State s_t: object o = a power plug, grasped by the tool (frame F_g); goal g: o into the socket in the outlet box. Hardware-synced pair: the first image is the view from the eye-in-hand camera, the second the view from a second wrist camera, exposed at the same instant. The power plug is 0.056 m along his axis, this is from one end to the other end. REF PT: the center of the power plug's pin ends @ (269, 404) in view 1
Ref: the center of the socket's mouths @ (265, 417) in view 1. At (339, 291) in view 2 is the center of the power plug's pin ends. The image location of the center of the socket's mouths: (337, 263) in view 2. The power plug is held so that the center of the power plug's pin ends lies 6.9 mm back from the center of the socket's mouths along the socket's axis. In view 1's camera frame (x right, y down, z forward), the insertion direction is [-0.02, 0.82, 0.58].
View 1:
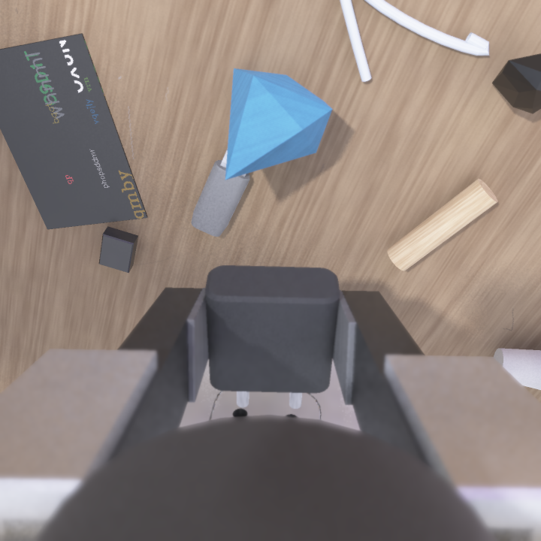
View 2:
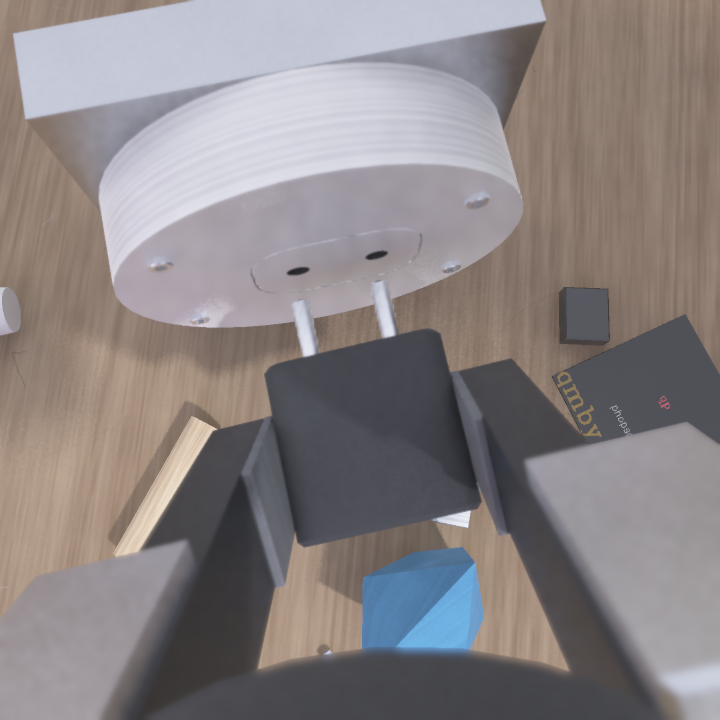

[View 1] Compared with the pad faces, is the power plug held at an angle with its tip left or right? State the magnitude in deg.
1° left
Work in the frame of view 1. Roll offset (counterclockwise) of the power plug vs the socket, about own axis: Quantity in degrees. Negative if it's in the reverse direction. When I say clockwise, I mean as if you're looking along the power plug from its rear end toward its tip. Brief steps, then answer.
Across its tip, its midline runs from (237, 403) to (300, 405)
Matched to the socket, that would run from (237, 401) to (300, 408)
So it's rolled about 6° counterclockwise
Final answer: 6
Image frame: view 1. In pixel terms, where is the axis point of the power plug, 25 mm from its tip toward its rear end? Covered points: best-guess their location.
(270, 353)
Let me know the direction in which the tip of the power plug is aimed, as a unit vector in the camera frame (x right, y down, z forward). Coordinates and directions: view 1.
[-0.02, 0.82, 0.58]
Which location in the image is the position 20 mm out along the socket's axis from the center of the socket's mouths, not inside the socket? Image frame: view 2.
(355, 343)
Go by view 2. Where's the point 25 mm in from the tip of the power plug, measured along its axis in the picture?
(361, 394)
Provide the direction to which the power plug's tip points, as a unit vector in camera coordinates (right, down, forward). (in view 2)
[-0.21, -0.96, 0.20]
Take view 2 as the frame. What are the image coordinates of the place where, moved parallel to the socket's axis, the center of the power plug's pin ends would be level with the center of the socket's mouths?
(332, 264)
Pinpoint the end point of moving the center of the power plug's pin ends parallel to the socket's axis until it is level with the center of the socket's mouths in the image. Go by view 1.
(268, 417)
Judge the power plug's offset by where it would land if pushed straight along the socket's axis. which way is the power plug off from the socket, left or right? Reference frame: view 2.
left
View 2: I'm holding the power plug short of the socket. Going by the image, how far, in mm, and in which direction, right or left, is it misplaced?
1.1 mm, left
